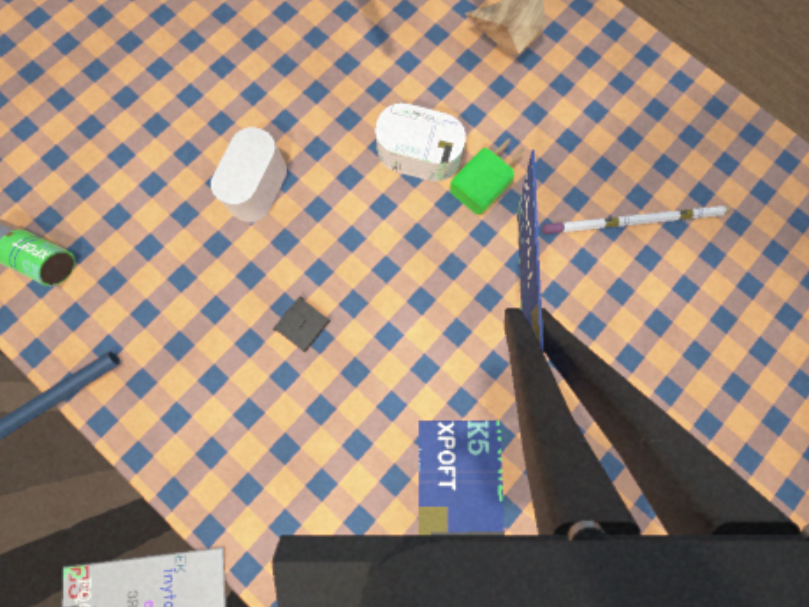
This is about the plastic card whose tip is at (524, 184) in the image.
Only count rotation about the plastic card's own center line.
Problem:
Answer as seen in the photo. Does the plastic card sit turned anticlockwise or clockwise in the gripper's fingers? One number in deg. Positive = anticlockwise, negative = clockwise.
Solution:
7
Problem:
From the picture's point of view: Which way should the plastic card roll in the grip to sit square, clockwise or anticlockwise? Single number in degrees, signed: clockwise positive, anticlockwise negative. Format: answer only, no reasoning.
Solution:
7
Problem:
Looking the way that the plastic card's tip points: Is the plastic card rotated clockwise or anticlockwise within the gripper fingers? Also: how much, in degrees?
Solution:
7° anticlockwise
